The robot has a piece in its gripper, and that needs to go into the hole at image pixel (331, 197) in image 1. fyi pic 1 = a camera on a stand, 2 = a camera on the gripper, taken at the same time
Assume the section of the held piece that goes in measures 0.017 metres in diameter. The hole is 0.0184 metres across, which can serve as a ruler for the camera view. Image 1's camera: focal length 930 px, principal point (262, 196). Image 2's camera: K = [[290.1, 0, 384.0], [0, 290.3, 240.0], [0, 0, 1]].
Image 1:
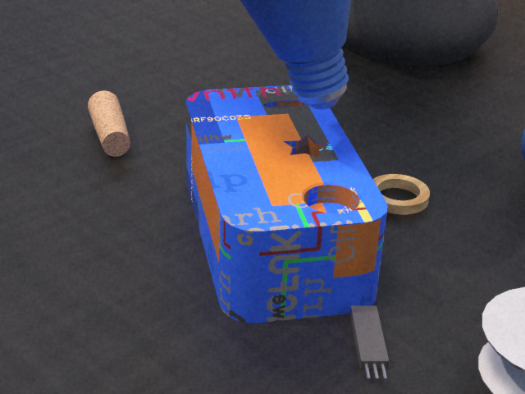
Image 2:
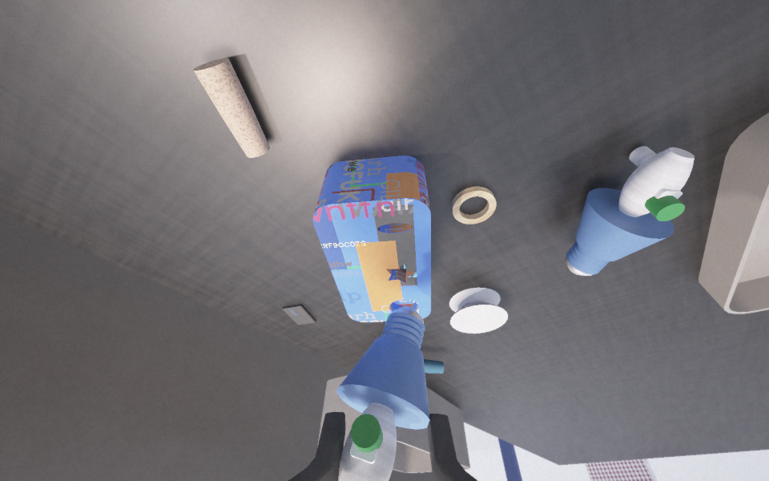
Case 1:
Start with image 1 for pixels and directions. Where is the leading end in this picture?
(325, 103)

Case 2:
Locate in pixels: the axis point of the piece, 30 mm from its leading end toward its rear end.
(305, 23)

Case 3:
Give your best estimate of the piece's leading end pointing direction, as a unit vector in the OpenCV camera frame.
[0.24, 0.82, 0.51]

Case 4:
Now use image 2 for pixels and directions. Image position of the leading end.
(409, 311)

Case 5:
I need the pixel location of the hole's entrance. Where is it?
(404, 307)

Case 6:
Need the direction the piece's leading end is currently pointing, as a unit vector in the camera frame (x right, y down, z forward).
[0.30, -0.66, 0.69]

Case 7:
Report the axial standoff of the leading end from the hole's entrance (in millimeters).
20 mm

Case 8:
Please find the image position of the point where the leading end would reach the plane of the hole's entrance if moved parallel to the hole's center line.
(407, 280)

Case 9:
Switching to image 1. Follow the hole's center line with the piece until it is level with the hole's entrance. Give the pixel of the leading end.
(321, 154)

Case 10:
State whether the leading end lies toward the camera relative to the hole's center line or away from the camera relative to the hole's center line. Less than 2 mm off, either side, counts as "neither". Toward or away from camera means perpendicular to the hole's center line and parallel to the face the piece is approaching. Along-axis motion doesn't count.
away

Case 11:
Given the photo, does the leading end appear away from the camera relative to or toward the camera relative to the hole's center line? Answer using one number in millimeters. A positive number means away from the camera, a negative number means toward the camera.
29

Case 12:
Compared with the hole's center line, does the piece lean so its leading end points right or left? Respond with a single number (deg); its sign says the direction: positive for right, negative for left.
16.1

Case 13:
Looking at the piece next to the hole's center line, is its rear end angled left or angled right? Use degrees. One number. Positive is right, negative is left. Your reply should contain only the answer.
-16.1

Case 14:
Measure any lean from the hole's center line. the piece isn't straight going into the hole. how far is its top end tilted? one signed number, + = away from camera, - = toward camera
-2.0°

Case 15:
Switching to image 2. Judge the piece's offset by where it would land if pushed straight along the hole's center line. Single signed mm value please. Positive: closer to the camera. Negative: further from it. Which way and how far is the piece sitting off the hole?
29

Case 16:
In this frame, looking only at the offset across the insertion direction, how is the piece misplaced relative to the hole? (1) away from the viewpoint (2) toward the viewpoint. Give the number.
2
